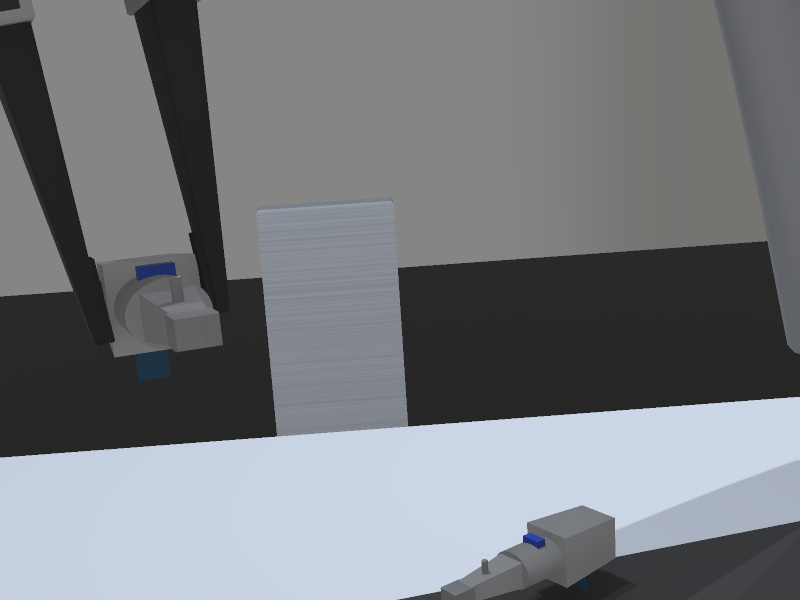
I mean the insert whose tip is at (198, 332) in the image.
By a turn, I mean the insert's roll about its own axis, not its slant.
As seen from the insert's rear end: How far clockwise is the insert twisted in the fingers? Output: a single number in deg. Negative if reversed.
-7

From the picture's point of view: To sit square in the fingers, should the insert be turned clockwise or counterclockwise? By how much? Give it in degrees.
7° counterclockwise
